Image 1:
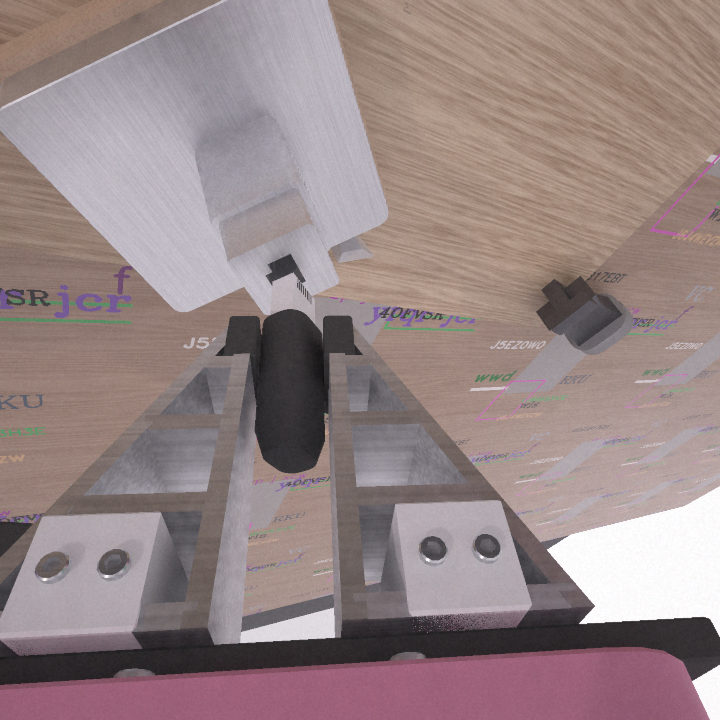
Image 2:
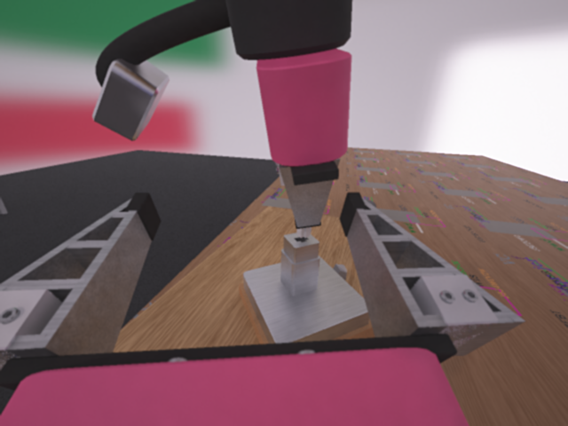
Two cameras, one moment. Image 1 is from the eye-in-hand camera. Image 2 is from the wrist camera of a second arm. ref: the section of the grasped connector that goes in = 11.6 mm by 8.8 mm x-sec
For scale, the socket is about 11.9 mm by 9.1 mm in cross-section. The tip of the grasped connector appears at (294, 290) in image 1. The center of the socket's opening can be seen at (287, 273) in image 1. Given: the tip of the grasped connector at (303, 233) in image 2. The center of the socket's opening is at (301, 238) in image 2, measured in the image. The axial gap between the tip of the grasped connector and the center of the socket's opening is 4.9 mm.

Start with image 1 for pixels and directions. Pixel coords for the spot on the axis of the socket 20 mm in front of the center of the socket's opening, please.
(305, 325)

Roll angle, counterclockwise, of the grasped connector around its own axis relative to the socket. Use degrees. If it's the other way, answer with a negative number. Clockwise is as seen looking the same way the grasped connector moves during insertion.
10

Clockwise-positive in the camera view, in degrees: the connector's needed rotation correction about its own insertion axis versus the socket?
10°

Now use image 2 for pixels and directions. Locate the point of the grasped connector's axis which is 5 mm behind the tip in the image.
(304, 229)

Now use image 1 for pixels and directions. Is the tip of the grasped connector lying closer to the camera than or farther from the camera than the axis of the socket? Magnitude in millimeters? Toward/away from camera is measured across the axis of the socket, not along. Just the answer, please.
farther, 2 mm

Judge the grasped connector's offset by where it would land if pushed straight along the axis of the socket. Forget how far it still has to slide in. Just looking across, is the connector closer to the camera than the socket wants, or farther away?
farther away

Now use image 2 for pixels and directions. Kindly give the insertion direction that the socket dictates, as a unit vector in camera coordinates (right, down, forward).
[-0.03, 0.92, 0.39]

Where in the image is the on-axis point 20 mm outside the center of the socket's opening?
(302, 219)

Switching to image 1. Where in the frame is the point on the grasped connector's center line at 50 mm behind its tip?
(290, 449)

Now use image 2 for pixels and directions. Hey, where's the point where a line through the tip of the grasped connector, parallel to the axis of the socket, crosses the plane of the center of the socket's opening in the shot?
(303, 238)

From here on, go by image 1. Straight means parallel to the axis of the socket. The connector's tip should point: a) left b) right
a

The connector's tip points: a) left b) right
b

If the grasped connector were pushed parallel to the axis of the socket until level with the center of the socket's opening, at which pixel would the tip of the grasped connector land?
(290, 278)

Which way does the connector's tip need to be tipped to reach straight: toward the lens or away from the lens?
Toward the lens, by 5°.

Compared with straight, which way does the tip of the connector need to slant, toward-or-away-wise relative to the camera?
Toward the camera

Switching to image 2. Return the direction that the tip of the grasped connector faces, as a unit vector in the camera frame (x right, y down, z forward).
[-0.01, 0.79, 0.61]

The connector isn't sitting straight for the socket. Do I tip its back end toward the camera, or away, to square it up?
Away
